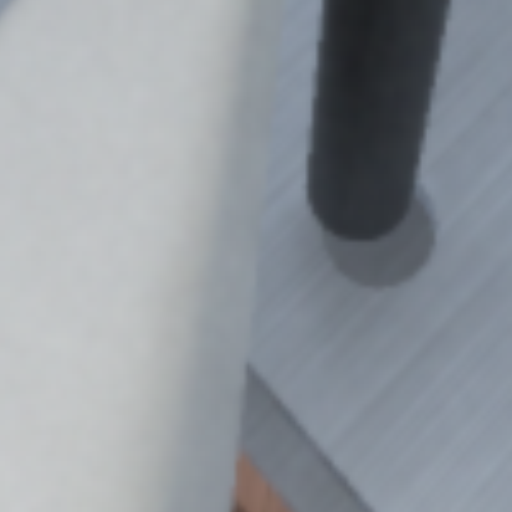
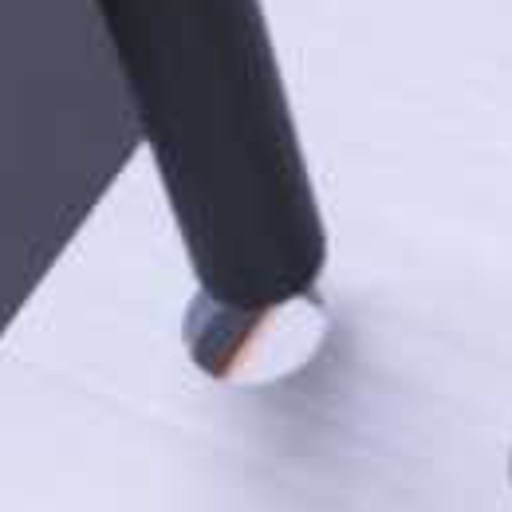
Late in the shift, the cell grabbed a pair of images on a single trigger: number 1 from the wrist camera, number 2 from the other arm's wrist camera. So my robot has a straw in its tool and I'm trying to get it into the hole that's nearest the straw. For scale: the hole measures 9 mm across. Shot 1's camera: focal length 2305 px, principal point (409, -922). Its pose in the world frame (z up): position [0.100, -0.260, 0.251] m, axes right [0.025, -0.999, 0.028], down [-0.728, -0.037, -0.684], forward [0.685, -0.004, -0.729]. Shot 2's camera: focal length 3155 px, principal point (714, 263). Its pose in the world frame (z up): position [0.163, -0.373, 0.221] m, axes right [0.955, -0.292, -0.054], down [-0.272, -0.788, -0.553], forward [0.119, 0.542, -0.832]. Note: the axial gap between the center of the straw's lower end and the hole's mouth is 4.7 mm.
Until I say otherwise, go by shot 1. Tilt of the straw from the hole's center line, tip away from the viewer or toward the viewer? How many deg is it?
0 deg
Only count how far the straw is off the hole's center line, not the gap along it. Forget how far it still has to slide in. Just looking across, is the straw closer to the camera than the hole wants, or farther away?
farther away
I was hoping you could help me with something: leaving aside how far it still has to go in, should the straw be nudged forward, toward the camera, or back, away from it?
forward
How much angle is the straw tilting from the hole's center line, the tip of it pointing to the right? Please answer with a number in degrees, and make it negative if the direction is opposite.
-2
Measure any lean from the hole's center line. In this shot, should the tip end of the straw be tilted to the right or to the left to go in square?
It should be tilted to the right.
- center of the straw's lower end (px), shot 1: (359, 183)
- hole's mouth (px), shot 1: (379, 225)
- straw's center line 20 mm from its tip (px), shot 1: (373, 89)
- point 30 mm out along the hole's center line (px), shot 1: (387, 84)
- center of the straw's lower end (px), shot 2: (259, 251)
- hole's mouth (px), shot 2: (254, 322)
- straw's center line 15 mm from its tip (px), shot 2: (215, 111)
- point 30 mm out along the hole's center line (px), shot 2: (155, 21)
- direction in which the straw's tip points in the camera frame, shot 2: [0.04, 0.52, 0.85]
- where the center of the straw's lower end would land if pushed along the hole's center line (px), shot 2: (272, 294)
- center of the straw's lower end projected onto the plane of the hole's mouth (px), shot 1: (359, 203)
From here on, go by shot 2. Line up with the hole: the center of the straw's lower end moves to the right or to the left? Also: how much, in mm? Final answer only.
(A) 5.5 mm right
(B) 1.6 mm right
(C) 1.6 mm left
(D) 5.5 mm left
C
